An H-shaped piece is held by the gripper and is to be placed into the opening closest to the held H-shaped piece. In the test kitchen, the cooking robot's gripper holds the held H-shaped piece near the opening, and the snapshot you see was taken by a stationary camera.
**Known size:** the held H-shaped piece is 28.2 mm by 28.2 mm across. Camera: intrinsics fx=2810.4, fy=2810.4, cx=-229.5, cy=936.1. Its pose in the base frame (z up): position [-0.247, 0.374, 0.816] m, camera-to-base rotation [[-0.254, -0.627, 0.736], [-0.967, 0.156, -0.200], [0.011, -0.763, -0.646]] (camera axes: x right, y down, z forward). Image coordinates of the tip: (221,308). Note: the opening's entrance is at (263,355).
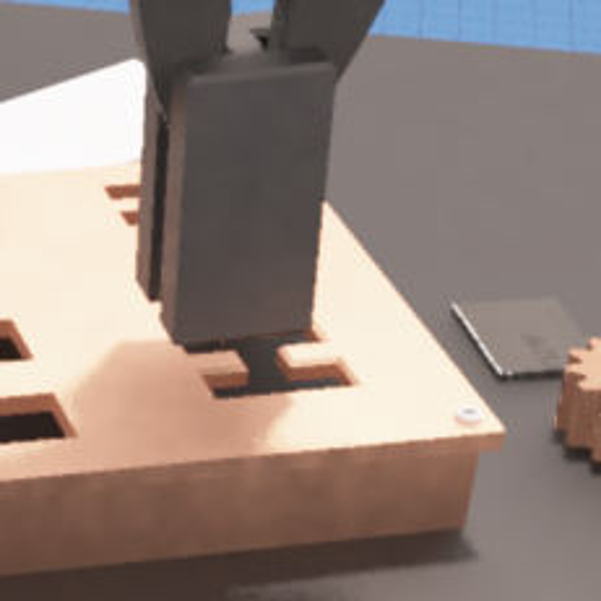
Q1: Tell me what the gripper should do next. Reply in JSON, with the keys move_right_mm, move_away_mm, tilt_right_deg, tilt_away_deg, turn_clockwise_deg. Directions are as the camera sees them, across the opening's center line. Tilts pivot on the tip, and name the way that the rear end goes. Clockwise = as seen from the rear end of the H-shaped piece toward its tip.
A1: {"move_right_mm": 9.5, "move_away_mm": 2.9, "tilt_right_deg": 3, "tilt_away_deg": 0, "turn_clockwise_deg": -2}

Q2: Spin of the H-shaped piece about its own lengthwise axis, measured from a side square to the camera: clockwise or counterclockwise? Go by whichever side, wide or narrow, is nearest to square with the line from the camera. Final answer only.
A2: counterclockwise

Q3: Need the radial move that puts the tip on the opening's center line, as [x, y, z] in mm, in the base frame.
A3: [-1.5, -9.9, 0.0]

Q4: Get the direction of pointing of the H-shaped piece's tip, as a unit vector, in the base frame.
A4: [-0.02, -0.05, -1.00]

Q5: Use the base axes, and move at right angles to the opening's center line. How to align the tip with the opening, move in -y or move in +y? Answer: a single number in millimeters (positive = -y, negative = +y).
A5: 9.9
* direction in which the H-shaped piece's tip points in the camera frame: [0.04, 0.77, 0.64]
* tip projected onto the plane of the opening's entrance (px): (215,357)
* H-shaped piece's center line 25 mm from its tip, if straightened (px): (236,191)
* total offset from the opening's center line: 10.0 mm
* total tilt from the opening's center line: 2.8°
